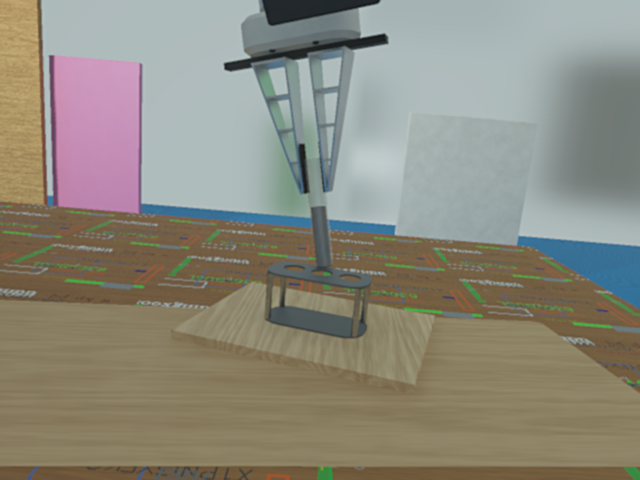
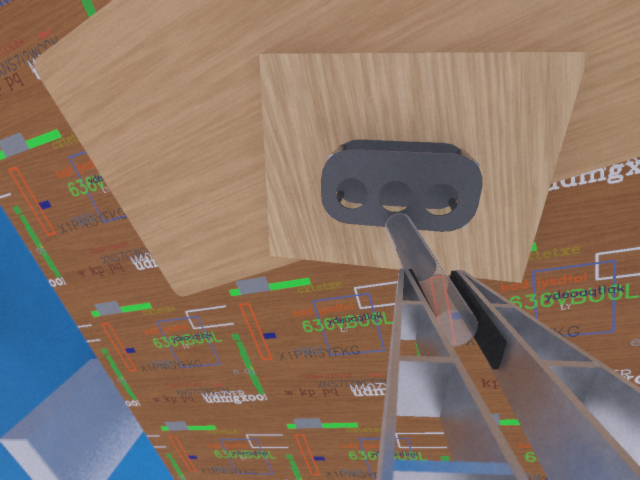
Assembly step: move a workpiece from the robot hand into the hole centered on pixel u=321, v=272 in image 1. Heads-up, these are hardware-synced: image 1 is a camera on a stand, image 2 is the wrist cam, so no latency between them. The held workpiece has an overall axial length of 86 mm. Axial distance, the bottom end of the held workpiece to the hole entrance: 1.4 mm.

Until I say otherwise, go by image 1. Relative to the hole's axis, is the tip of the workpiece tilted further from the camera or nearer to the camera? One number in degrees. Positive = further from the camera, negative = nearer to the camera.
-3

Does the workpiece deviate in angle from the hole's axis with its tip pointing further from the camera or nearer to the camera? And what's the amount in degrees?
Nearer, 3 degrees

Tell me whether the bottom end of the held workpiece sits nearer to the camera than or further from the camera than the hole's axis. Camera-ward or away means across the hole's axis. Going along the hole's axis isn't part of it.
Further

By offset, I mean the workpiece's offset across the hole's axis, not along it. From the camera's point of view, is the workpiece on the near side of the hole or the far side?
The far side.

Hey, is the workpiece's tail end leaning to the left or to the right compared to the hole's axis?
Left

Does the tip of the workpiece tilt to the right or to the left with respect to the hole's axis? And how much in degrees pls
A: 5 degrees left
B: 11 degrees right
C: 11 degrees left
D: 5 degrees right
B
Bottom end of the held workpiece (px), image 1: [324, 265]
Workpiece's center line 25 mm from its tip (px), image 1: [321, 235]
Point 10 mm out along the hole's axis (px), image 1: [323, 260]
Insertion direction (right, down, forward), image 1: [-0.08, 0.97, 0.21]
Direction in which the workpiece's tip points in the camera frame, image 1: [0.10, 0.98, 0.15]
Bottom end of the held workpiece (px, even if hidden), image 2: [397, 224]
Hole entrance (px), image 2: [395, 197]
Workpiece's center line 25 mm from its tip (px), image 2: [408, 244]
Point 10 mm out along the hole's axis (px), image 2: [395, 202]
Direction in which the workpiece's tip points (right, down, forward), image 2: [0.01, -0.41, 0.91]
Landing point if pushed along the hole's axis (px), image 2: [397, 223]
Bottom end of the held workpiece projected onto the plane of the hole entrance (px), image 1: [324, 267]

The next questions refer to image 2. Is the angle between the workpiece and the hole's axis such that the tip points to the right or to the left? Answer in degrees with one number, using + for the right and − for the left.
-11

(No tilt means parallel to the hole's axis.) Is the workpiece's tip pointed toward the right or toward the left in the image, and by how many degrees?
Toward the left, 11°
